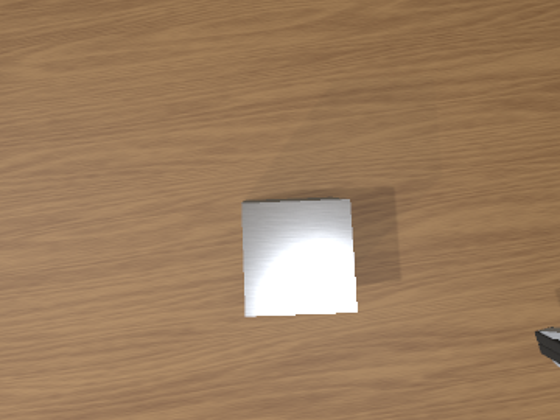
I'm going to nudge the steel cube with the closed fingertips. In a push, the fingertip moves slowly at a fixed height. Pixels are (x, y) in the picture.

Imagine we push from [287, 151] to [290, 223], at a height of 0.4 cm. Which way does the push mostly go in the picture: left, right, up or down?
down

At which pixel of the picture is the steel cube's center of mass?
[293, 249]

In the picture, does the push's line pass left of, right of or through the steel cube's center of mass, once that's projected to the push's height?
Through it

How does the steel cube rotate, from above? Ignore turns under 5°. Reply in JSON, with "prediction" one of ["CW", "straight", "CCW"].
{"prediction": "straight"}
